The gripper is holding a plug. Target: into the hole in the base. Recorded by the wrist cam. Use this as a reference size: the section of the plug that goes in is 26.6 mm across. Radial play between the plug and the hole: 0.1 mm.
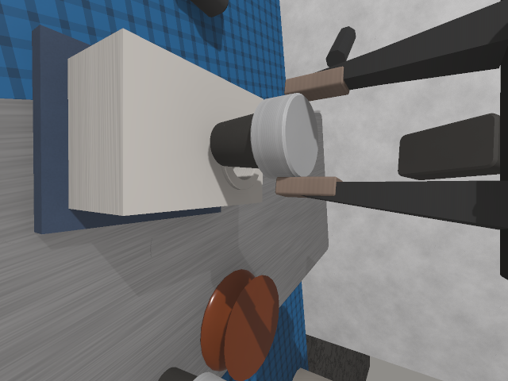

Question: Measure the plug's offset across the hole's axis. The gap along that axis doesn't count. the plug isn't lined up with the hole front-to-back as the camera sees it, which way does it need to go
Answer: back, away from the camera
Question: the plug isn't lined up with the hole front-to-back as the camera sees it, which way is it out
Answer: forward, toward the camera
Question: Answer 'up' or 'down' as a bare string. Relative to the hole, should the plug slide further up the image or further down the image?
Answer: down
